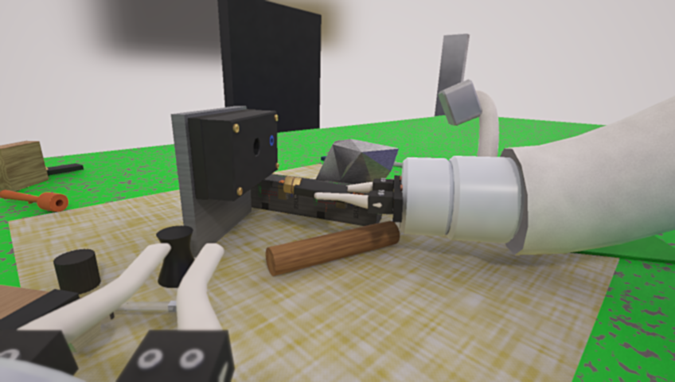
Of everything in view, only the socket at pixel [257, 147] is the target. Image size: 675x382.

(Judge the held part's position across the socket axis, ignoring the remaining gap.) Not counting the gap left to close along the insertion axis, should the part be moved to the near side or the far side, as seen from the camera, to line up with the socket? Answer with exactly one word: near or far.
near
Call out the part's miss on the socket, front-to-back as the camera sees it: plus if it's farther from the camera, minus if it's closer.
+7.0 mm
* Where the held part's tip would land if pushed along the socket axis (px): (258, 181)
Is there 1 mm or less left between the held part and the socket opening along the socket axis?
No
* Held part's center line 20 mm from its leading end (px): (310, 188)
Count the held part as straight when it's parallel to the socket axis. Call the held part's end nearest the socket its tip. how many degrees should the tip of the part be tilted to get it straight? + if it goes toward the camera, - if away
-4°
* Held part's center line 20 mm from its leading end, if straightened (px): (310, 185)
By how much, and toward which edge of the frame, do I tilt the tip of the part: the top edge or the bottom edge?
6° toward the bottom edge
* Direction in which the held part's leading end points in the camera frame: [-0.98, -0.17, 0.06]
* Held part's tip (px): (285, 183)
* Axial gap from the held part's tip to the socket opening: 22.1 mm
